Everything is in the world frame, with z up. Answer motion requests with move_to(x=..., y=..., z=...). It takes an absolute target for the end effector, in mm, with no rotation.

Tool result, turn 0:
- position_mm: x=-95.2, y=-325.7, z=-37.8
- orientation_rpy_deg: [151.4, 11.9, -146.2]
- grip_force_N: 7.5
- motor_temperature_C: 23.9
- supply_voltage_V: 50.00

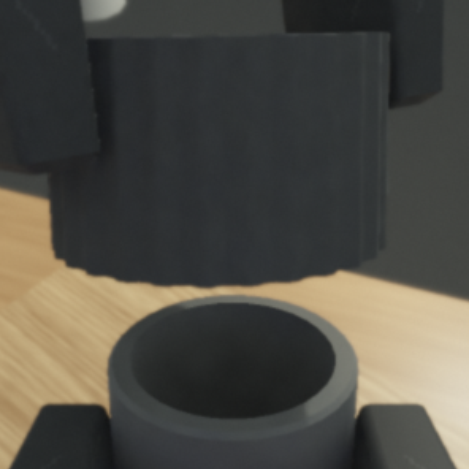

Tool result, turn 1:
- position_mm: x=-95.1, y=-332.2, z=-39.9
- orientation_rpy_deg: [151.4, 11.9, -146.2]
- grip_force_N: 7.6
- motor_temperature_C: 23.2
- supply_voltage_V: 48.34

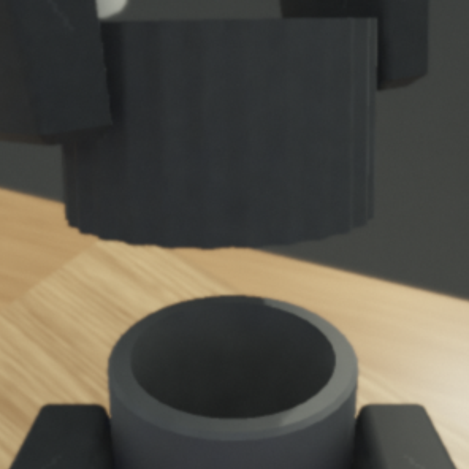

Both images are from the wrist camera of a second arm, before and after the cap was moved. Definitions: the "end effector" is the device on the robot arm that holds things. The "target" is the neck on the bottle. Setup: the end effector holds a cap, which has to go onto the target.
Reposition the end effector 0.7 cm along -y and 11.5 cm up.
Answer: move_to(x=-95.1, y=-339.2, z=75.1)
